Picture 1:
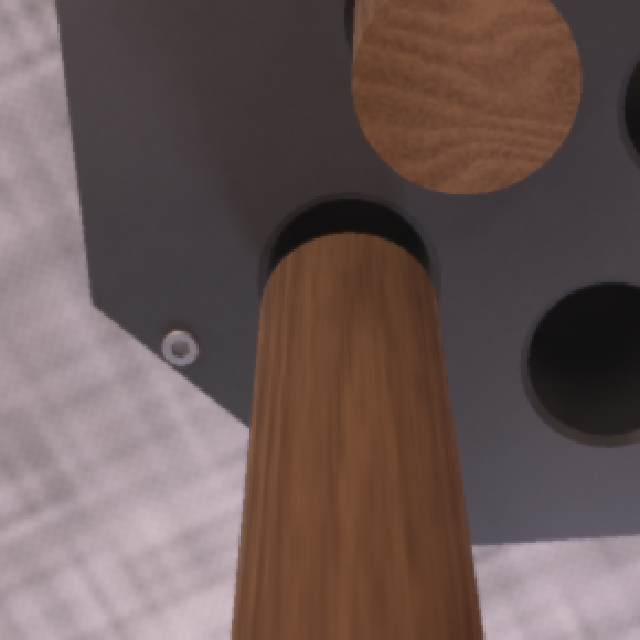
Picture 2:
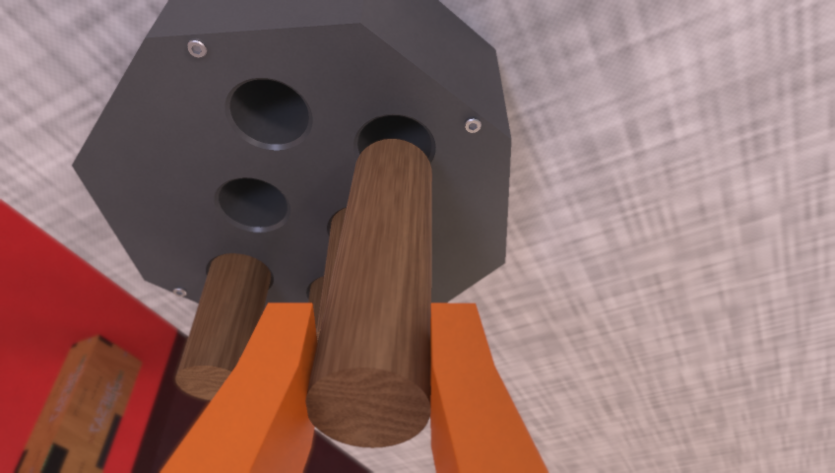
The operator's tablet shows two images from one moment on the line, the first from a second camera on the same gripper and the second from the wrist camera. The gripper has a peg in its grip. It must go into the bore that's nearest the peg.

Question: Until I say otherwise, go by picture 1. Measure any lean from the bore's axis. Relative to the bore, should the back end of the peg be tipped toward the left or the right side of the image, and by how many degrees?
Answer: Toward the left side, 1.5 degrees
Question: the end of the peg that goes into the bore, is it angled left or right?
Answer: left
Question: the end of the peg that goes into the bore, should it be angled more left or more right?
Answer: right
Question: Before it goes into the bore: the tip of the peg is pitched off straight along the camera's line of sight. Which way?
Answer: Toward the lens
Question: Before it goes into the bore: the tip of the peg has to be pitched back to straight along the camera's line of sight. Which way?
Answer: Away from the lens
